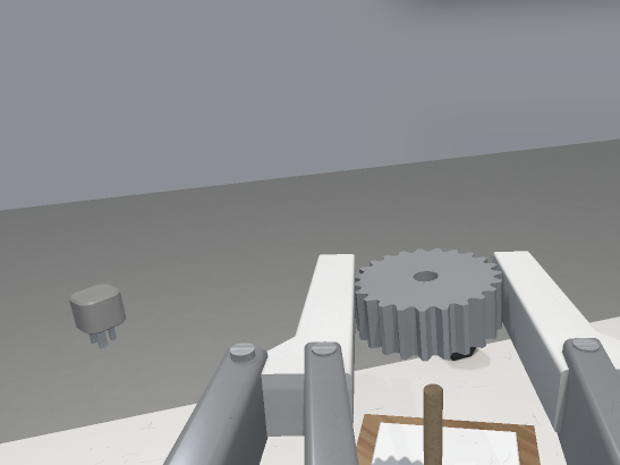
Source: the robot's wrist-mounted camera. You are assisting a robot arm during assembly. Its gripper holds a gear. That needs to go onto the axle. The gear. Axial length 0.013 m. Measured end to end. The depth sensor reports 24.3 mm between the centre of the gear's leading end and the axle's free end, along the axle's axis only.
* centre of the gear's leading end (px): (428, 321)
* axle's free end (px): (433, 388)
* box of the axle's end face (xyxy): [423, 383, 443, 394]
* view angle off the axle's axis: 55 deg
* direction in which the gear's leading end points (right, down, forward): [0.10, 0.92, 0.39]
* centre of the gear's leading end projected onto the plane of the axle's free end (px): (428, 397)

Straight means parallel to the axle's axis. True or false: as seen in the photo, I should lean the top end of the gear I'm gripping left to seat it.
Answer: False

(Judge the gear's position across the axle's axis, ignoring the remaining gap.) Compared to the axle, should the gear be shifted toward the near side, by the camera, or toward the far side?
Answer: Toward the far side, 4.2 mm.

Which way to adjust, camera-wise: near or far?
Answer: Far.
